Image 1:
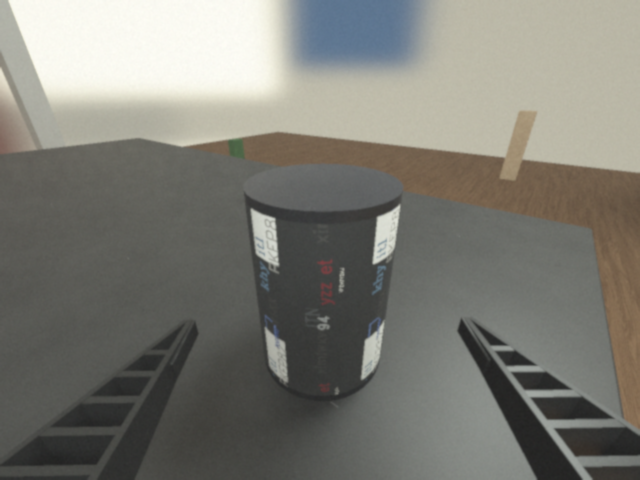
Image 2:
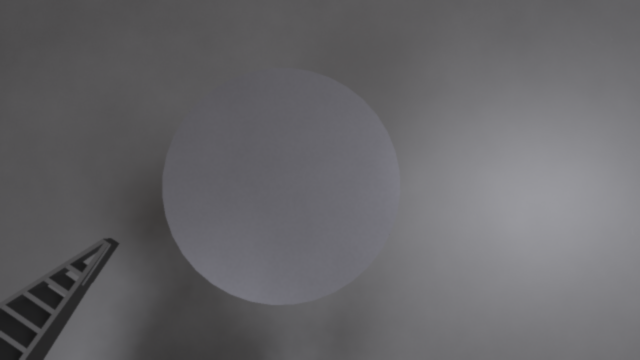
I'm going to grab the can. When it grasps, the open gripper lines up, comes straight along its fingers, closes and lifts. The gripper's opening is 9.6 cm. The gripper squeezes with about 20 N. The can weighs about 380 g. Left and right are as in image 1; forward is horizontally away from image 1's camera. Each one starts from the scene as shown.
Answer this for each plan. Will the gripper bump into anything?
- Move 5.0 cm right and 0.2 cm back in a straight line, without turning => No.
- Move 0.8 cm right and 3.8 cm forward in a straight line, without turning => No.
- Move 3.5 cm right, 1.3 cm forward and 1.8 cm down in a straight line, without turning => No.
